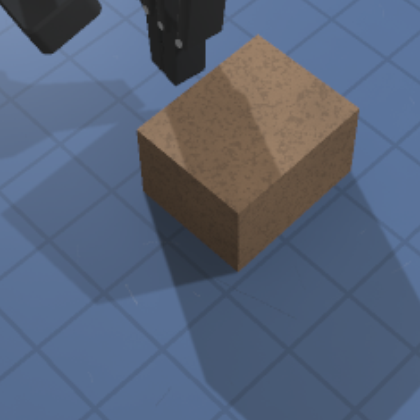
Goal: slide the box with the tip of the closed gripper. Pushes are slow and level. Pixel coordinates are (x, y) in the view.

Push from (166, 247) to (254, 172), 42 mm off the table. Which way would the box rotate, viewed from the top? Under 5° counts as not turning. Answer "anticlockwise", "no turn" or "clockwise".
anticlockwise
